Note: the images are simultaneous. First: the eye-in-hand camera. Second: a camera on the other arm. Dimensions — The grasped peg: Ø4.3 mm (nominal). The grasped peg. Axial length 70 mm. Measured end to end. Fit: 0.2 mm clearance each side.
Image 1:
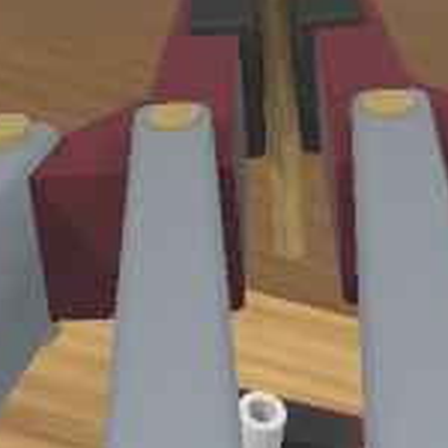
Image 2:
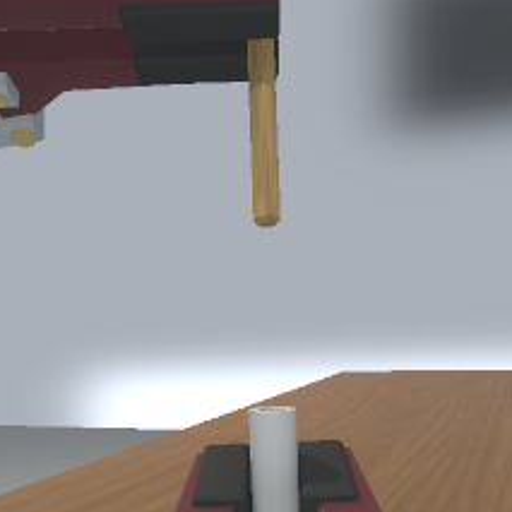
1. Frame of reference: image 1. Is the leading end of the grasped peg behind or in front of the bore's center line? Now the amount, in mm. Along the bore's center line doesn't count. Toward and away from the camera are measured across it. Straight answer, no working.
0.0 mm

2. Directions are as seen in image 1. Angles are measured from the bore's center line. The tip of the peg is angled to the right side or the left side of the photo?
It is angled to the right side.

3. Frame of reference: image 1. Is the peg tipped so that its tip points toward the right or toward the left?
Its tip points toward the right.
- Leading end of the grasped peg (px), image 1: (290, 254)
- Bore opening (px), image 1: (261, 410)
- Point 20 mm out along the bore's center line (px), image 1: (281, 304)
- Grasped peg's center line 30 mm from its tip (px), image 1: (278, 69)
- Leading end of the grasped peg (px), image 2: (267, 224)
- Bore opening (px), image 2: (272, 409)
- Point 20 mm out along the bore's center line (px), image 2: (268, 282)
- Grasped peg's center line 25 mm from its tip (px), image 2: (261, 70)
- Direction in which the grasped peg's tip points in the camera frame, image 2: [0.03, 1.00, -0.08]
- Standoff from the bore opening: 28.9 mm
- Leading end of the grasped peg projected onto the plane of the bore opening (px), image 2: (272, 409)
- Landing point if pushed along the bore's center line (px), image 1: (262, 410)
